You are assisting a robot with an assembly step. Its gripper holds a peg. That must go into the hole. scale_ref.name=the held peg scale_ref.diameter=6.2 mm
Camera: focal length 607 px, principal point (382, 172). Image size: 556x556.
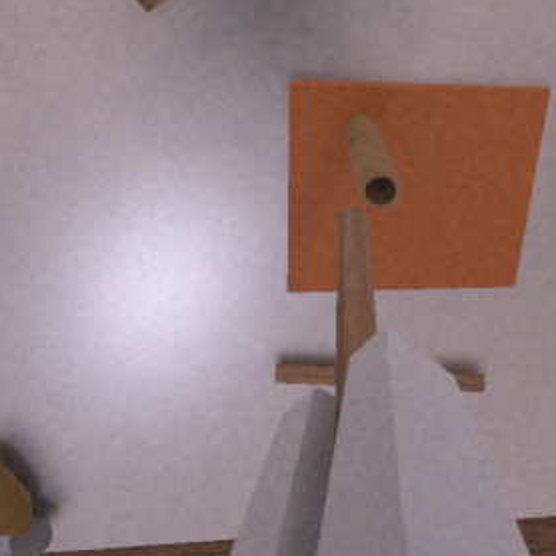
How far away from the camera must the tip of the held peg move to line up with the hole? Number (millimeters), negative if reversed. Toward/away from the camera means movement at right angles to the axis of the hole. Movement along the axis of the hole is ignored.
-0.7

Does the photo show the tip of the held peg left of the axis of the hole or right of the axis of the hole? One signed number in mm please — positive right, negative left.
-7.4

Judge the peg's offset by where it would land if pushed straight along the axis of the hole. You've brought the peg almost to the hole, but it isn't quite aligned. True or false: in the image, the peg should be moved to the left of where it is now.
False

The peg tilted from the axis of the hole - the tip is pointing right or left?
Right

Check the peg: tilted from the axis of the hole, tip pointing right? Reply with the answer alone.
Yes

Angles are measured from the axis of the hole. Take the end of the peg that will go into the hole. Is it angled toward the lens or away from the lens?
Away from the lens

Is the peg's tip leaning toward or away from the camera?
It's leaning away from the camera.

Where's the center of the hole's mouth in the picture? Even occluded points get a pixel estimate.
(380, 191)

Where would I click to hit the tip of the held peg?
(352, 219)

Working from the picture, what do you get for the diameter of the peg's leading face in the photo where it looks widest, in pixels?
29 px

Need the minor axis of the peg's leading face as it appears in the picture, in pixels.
26 px

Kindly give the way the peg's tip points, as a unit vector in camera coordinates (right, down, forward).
[-0.06, -0.36, 0.93]

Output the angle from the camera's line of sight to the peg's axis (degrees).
26°

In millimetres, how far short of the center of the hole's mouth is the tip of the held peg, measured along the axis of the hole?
7.7 mm

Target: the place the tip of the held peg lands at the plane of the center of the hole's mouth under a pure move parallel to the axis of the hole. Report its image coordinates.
(349, 203)

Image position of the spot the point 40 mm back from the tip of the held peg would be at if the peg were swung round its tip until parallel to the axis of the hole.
(380, 343)
